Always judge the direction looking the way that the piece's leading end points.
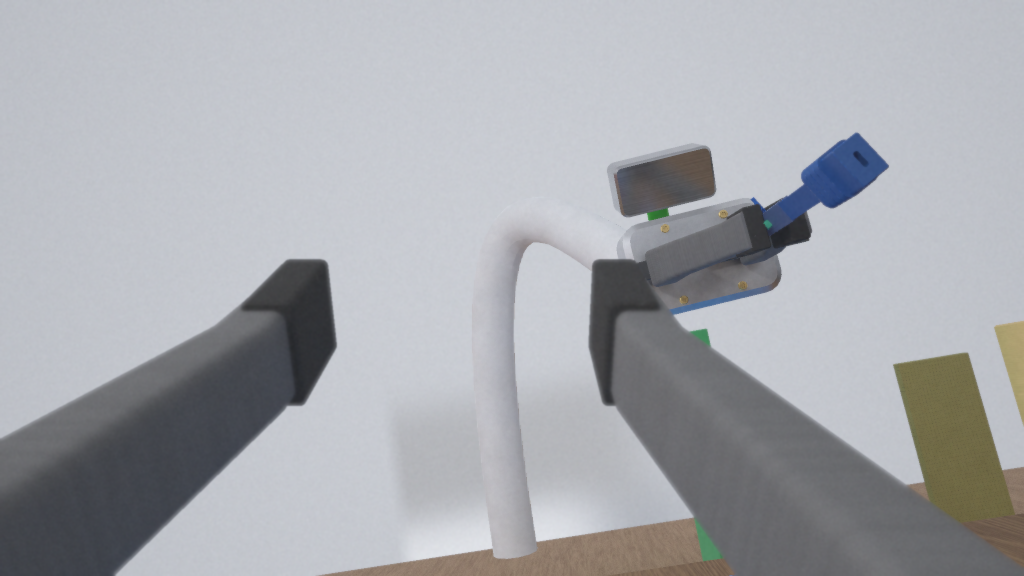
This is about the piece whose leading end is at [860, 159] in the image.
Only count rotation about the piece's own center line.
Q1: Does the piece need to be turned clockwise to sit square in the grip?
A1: No
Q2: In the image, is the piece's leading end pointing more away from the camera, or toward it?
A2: Toward
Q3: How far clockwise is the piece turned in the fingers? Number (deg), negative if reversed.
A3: 25
